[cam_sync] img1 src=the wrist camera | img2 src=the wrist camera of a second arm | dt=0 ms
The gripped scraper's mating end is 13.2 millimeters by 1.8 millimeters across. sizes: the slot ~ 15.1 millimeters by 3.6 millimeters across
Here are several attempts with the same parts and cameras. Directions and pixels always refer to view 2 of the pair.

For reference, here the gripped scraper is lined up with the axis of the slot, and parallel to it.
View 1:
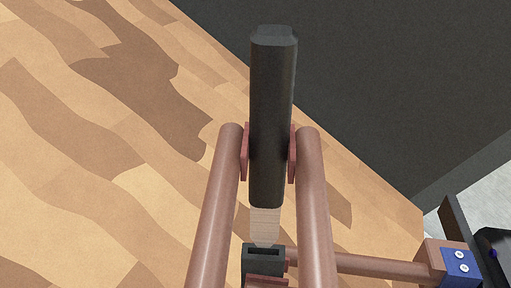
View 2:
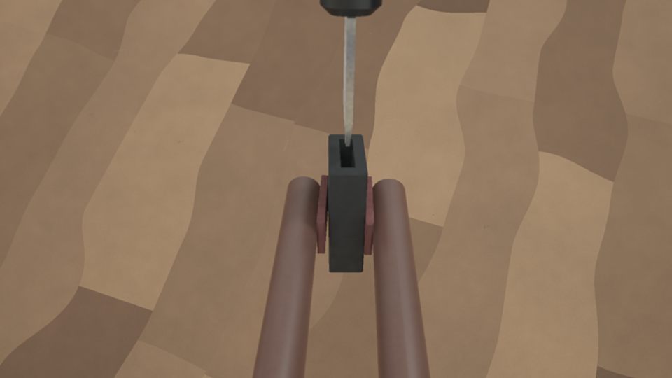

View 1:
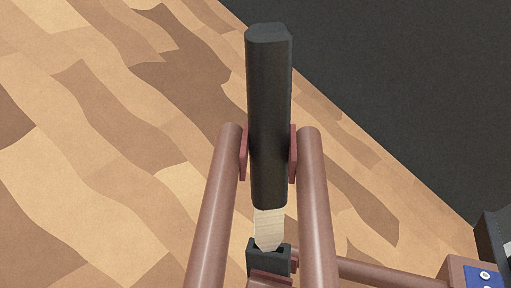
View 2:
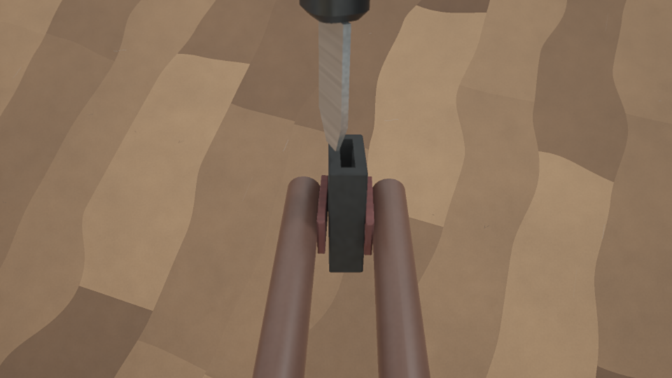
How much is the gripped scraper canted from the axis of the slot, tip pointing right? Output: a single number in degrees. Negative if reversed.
0

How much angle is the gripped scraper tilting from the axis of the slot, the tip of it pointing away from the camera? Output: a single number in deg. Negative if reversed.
1

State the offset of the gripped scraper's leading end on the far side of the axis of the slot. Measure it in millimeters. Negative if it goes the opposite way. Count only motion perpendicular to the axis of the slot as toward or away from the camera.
-1.4
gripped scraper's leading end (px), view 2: (332, 145)

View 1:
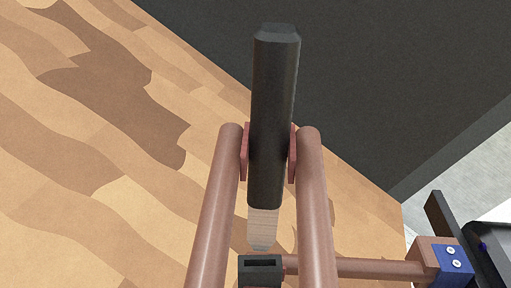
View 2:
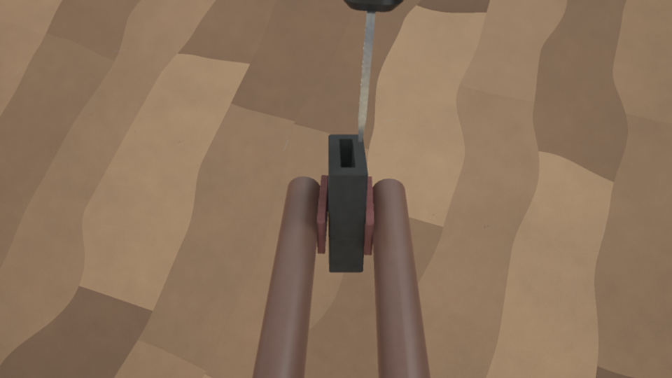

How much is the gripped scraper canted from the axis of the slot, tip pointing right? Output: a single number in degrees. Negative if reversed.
-2

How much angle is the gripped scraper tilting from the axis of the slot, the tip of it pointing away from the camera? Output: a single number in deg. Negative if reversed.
1
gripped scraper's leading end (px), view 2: (360, 135)

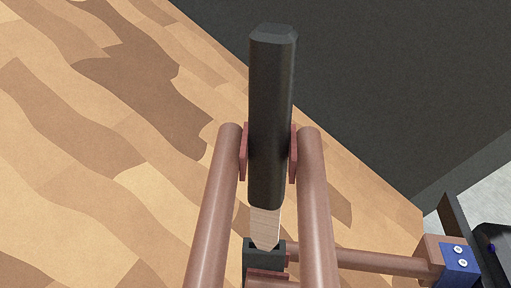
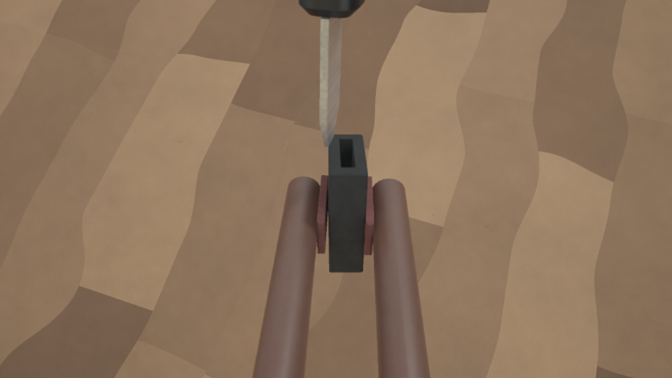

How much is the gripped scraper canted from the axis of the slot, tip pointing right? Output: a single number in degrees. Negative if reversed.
-1

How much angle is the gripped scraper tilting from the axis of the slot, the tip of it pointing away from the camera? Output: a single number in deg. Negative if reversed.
0

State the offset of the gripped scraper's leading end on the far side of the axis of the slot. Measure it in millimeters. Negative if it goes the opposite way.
0.0
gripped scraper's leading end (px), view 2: (329, 141)

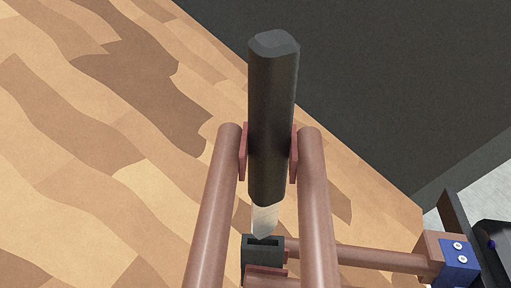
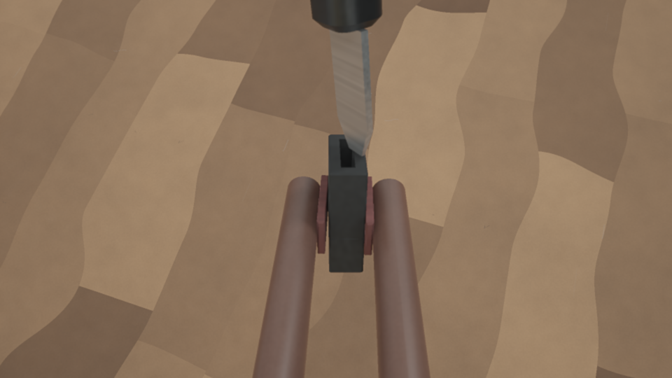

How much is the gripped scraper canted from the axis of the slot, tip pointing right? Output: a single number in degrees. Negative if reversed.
5

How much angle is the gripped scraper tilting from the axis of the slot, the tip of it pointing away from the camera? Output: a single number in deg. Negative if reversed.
0

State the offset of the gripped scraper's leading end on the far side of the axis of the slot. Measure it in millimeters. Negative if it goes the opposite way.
-0.2
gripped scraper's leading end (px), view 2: (356, 151)
